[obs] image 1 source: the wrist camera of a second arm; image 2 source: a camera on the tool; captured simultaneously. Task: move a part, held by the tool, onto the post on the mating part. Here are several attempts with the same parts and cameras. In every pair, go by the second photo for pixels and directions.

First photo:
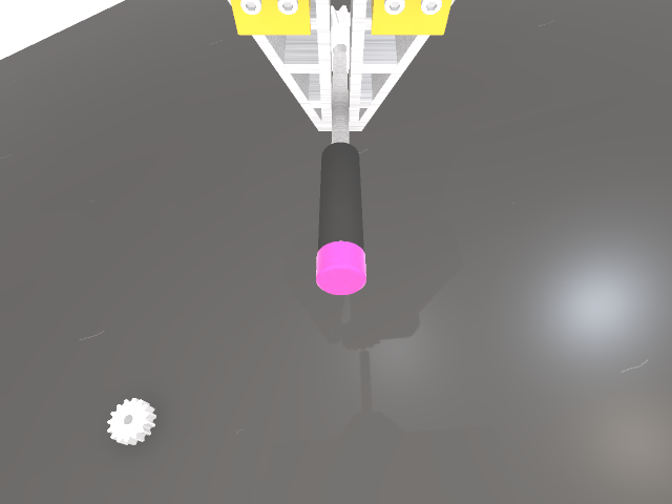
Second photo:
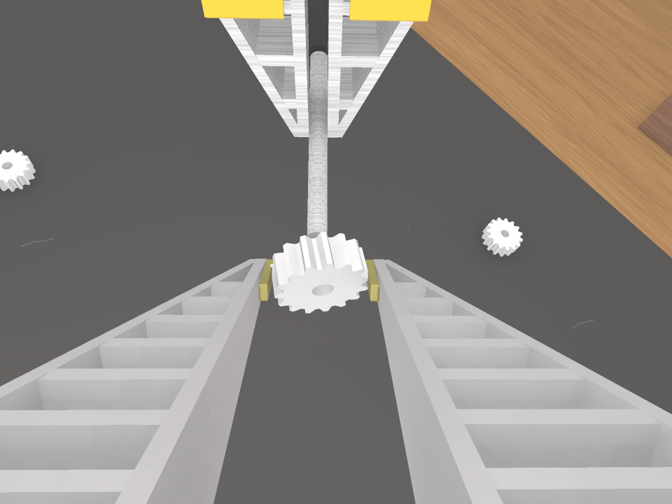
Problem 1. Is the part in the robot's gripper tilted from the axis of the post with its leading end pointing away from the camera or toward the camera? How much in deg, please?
13° away
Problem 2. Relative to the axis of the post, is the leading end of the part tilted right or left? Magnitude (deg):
10° left
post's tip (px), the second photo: [317, 236]
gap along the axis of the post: 7 mm

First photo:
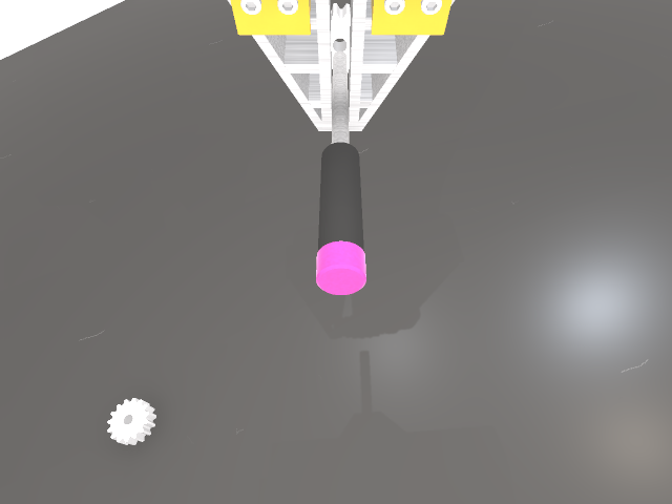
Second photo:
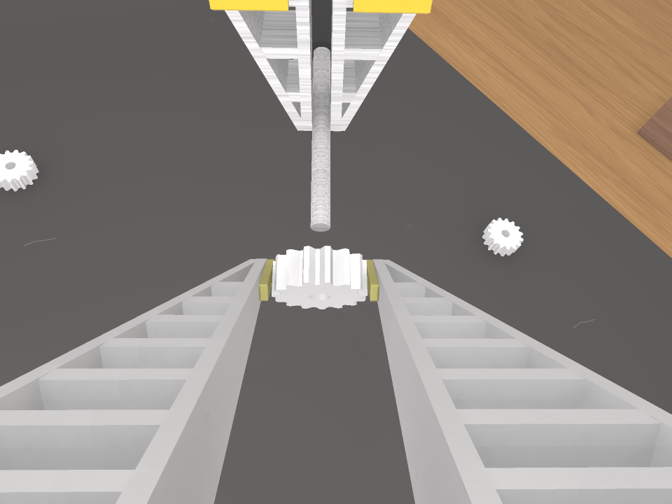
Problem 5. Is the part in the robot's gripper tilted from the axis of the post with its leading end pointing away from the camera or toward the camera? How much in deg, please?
0°
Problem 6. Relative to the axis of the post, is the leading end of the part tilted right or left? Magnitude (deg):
0°
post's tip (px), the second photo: [320, 227]
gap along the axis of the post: 10 mm

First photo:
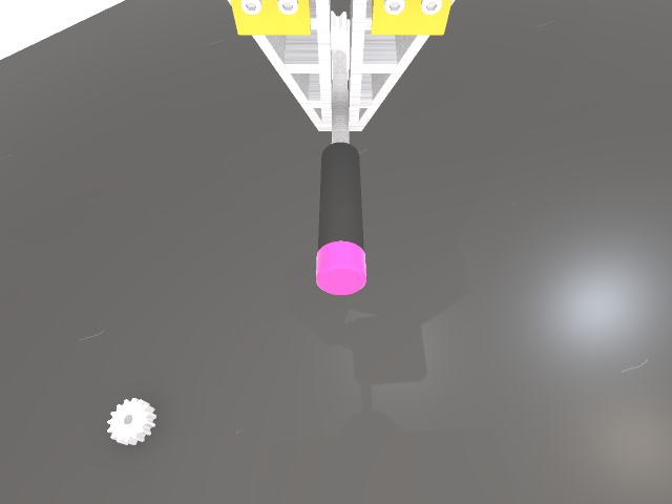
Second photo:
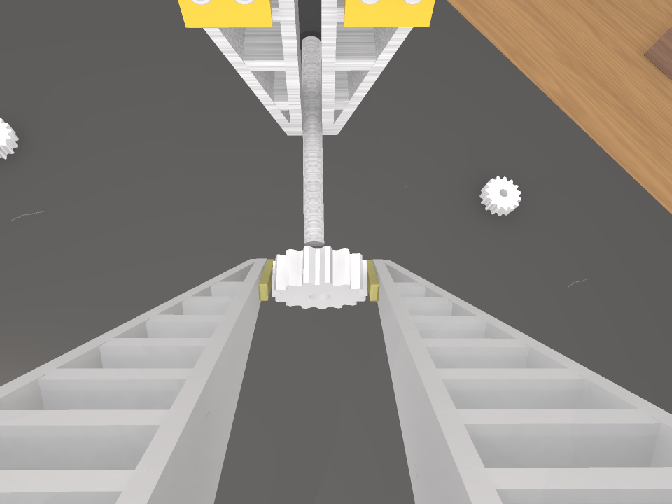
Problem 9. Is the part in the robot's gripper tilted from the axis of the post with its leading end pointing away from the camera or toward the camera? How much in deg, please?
8° away
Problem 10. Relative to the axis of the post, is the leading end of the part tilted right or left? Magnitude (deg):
1° right
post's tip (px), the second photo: [314, 244]
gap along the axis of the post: 5 mm

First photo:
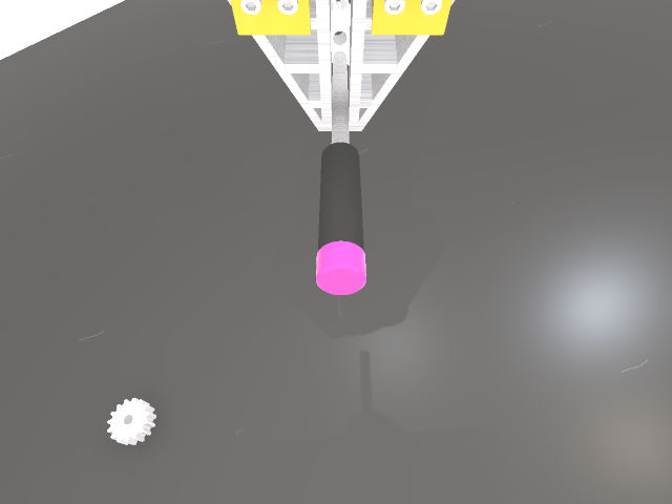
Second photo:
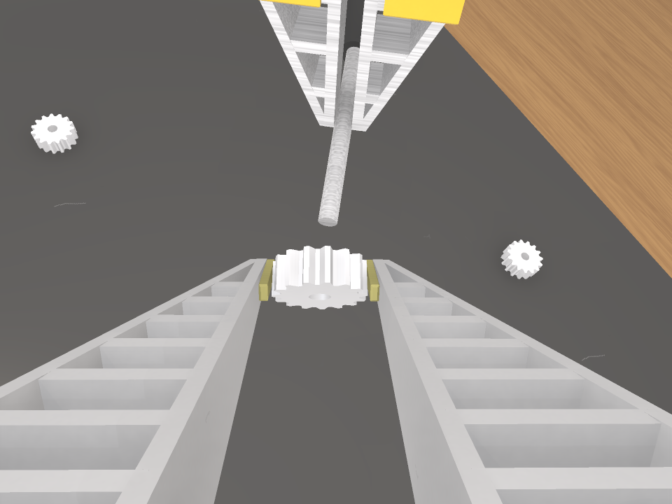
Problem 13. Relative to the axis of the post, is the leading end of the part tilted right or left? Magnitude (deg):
8° left
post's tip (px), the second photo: [327, 222]
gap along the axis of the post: 13 mm

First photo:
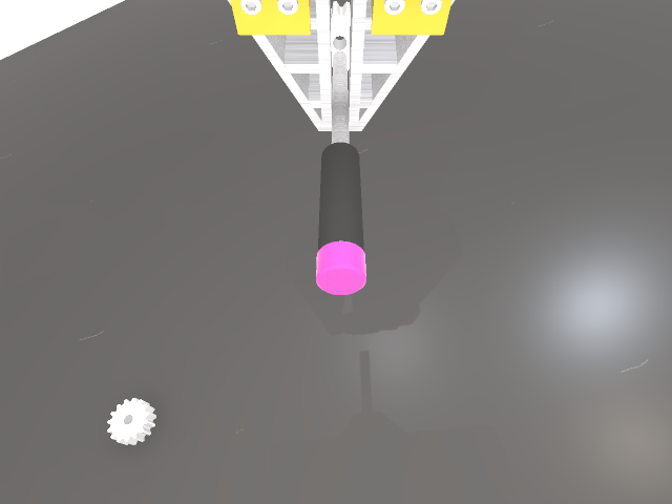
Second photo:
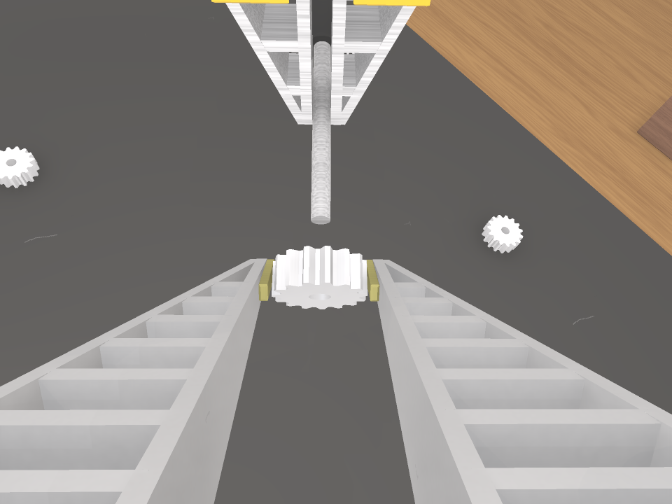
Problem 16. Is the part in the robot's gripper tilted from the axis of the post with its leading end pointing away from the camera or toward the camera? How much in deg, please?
0°
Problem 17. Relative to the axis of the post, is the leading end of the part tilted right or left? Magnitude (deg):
0°
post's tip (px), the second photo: [320, 220]
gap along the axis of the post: 12 mm

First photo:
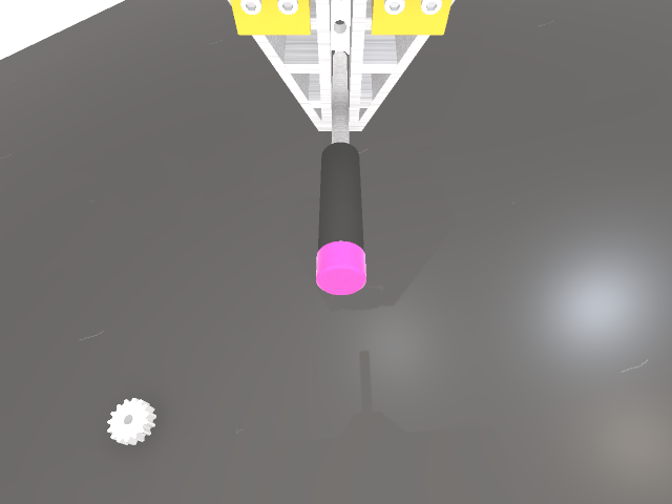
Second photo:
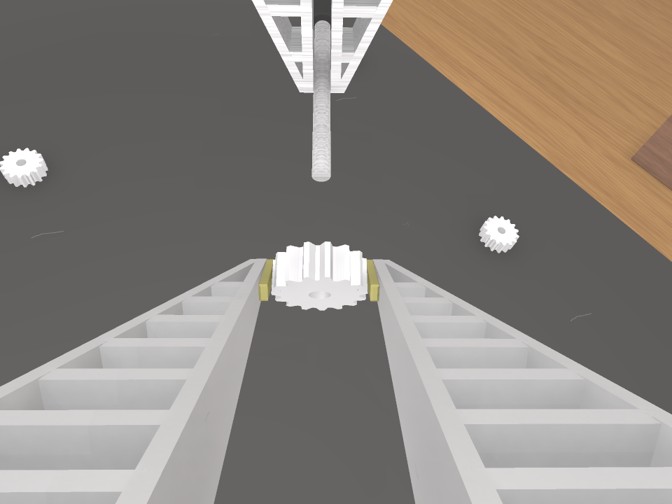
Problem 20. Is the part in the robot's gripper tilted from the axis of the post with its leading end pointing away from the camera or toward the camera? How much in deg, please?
0°
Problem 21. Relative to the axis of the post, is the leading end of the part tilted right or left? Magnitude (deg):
0°
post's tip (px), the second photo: [321, 176]
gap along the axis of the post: 26 mm
